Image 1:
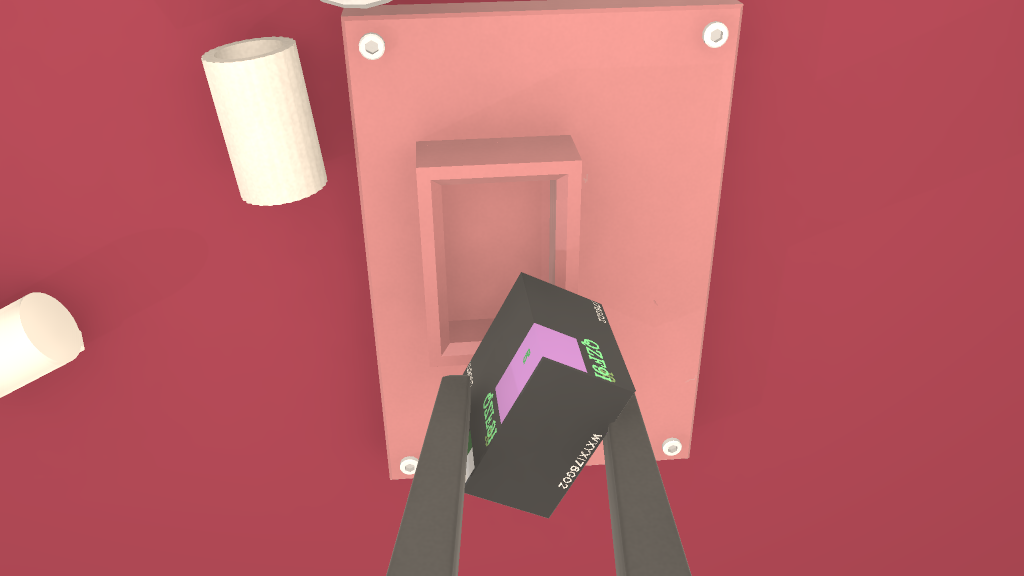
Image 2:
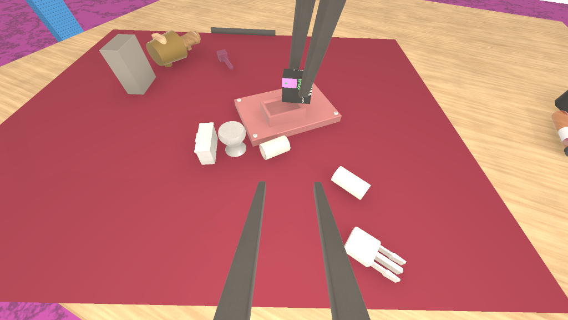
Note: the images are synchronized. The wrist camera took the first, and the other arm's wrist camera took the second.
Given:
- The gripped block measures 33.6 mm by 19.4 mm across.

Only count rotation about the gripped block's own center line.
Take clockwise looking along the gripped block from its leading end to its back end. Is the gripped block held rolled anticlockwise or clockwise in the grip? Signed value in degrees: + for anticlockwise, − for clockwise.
27
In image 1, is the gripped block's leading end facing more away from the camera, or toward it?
Away
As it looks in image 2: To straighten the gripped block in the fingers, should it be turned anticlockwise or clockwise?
Anticlockwise
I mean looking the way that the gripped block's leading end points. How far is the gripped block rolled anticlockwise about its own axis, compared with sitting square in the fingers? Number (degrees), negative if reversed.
-27
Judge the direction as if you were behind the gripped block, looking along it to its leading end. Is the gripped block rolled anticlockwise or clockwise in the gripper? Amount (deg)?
27 degrees clockwise
